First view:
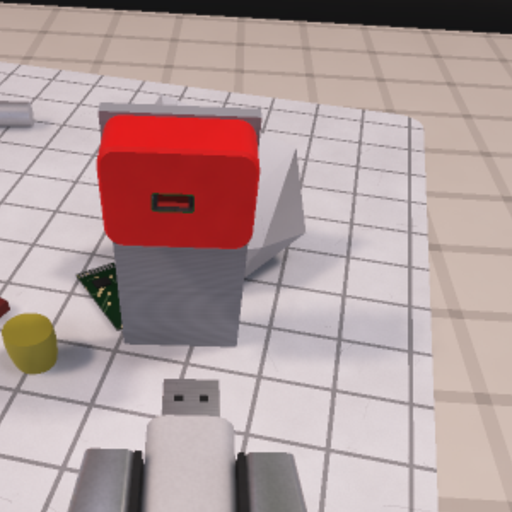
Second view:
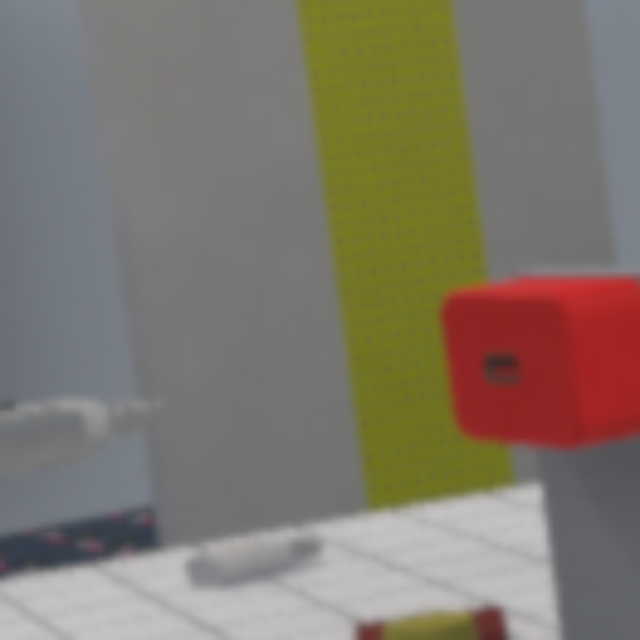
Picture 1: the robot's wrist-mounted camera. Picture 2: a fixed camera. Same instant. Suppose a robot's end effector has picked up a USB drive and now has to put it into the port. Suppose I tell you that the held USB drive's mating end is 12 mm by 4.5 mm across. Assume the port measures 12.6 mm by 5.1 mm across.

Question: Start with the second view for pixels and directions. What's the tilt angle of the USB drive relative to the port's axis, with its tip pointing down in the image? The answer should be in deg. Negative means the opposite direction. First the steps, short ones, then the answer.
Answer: Tip at [150, 413]
10 mm back along its center line: [99, 422]
If it were straight, that would be at [99, 422]
The difference has a component of 0.0 px down in the image
At about 5.53 px/mm, that's 0.0 / 5.53 = 0.0 mm
Its tail end leans asin(0.0 / 10) = 0° that way
Answer: 0

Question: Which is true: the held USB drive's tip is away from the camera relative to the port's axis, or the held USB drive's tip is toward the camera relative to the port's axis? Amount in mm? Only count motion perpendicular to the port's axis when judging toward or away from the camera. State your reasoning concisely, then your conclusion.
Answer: The second view: tip at [150, 413], port at [501, 368]
The first view: tip at [191, 385], port at [172, 203]
Let g be the gap along the axis, d the offset away from the second view's camera, and s the offset downward in the second view
s ≈ -3.9 mm
In the second view it looks 64.5 mm out along the axis: 0.85 g + 0.52 d = 64.5
In the first view it looks 6.6 mm across the axis (right is positive): -0.98 d + 0.2 s = 6.6
Solving: g = 80.5 mm, d = -7.5 mm
Answer: Toward, 7.5 mm
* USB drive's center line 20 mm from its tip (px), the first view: [189, 460]
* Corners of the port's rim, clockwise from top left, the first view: [152, 194], [193, 195], [193, 211], [152, 210]
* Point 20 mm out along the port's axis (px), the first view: [170, 241]
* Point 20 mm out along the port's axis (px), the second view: [417, 384]
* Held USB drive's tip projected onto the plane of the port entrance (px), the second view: [517, 346]
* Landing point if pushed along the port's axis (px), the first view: [195, 188]
